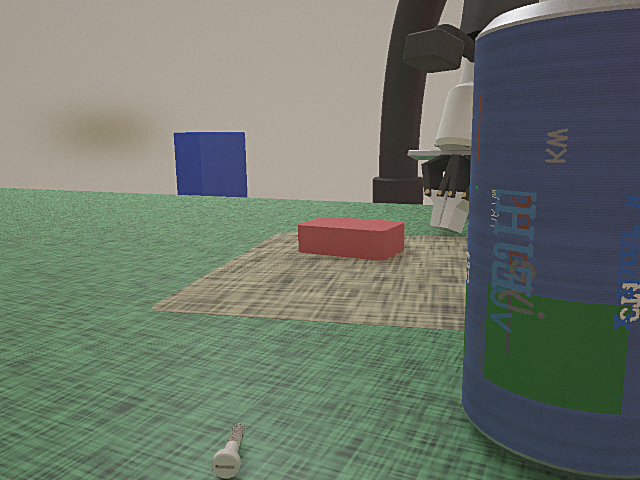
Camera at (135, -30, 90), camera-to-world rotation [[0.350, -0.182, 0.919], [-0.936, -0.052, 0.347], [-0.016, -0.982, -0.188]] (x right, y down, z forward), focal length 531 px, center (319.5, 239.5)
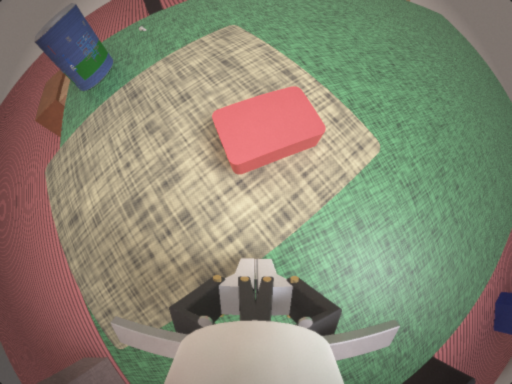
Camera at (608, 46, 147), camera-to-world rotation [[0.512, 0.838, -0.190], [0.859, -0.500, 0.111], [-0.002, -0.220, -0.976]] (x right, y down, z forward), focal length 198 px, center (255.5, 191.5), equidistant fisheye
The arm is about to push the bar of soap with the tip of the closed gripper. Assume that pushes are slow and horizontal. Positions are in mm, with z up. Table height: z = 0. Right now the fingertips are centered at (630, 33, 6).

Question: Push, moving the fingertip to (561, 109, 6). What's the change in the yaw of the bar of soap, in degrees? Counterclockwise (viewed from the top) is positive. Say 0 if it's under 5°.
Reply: 22
